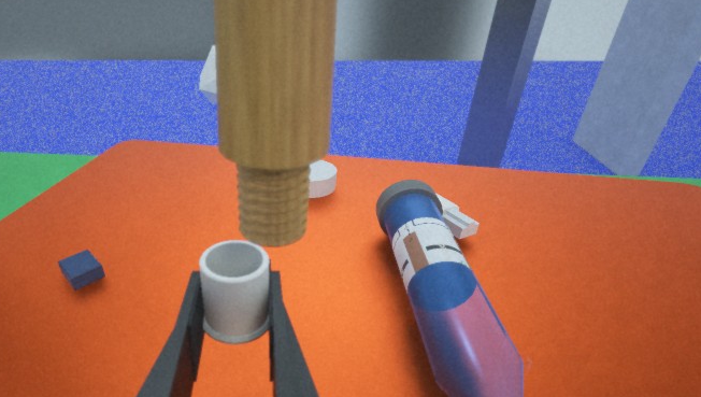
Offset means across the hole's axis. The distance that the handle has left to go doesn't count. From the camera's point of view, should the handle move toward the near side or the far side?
Toward the far side.

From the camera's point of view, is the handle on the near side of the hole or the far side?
The near side.

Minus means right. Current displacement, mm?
-10.0 mm

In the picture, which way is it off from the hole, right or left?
right
